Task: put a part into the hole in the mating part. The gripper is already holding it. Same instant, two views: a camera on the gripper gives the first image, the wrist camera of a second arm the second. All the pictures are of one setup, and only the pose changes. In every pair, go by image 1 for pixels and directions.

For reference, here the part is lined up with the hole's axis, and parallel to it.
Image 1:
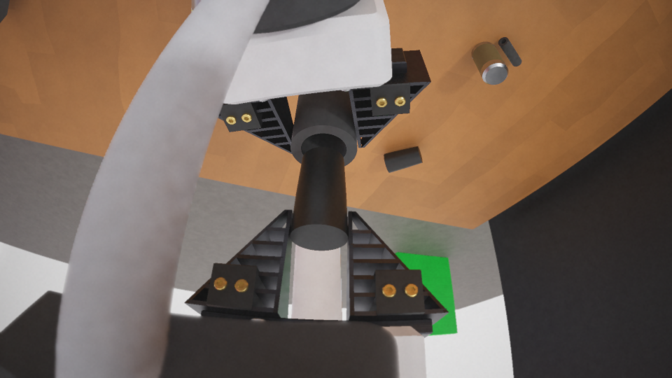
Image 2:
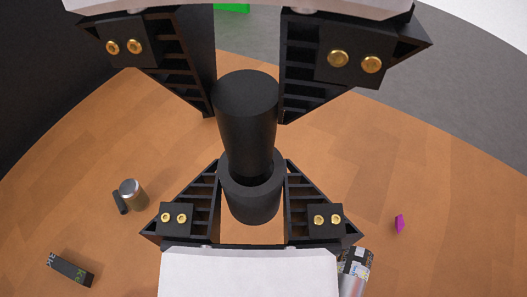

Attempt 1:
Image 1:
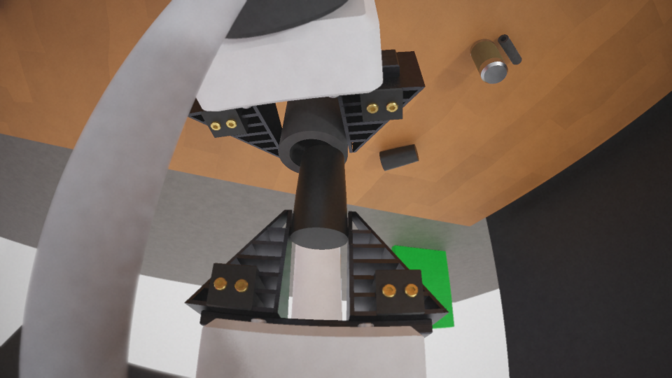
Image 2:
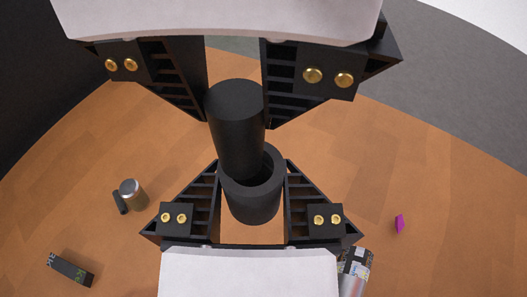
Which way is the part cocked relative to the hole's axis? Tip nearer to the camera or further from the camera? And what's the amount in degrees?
3° nearer
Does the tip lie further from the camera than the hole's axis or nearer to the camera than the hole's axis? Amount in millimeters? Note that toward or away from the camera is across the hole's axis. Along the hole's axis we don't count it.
0.5 mm further
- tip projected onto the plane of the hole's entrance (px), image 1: (323, 156)

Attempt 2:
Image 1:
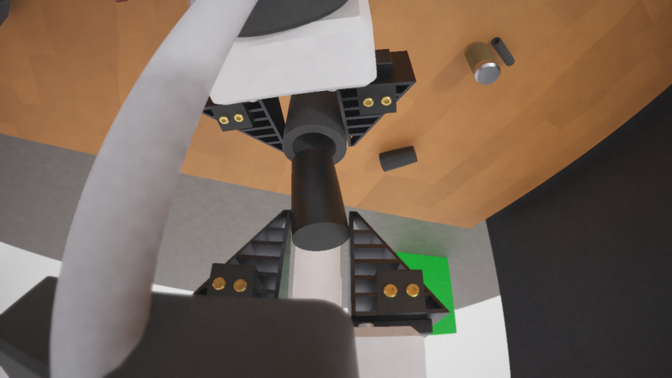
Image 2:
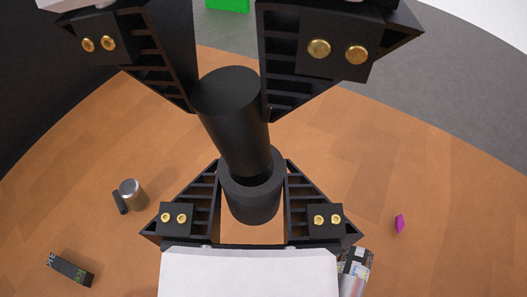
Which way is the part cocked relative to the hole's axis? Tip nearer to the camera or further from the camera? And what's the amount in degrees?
3° further
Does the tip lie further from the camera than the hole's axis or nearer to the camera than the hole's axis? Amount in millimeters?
2.1 mm nearer
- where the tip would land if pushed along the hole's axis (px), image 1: (313, 145)

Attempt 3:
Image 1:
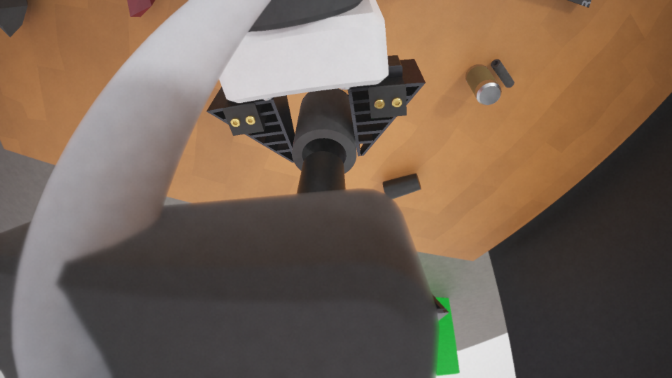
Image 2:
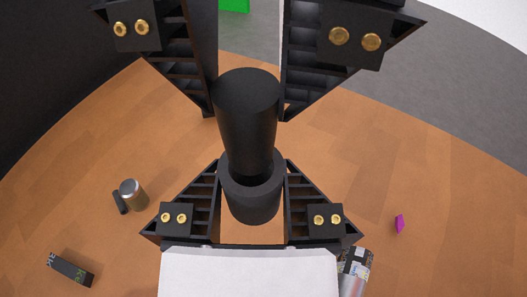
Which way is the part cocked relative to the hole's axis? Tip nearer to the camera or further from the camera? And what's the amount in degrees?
0°
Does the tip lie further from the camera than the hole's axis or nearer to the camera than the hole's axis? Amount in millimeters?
0.0 mm
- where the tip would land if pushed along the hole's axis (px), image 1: (324, 155)

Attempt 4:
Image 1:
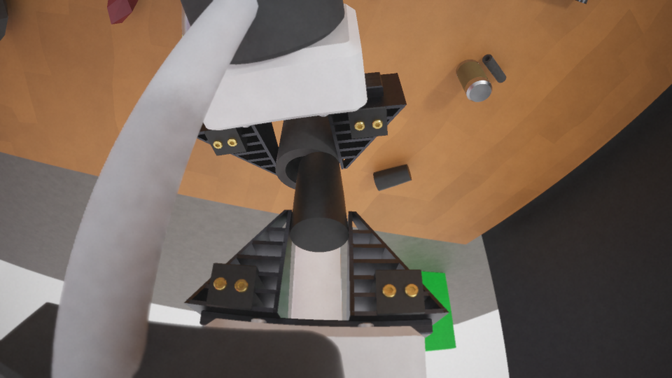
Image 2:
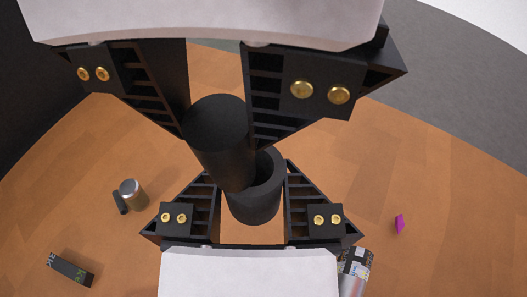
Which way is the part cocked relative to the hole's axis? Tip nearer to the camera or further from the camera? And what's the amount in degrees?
6° further
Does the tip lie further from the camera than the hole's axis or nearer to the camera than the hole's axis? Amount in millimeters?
7.7 mm nearer
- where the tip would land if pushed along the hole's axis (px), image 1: (319, 162)

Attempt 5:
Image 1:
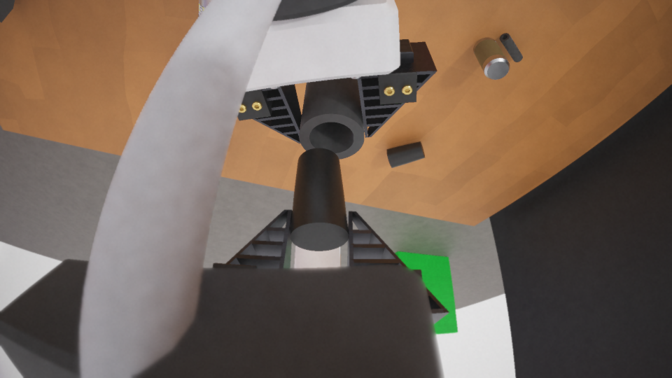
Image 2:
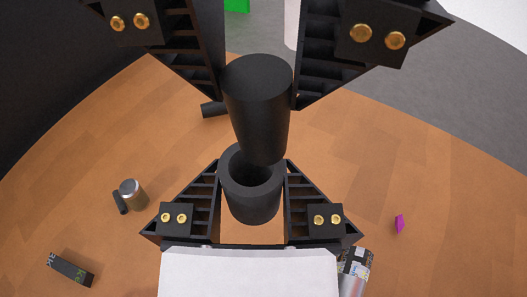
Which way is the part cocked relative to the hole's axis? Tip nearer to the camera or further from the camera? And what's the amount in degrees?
2° further
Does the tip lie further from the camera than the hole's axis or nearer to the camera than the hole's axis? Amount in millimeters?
2.9 mm further
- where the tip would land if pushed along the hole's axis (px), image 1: (320, 141)
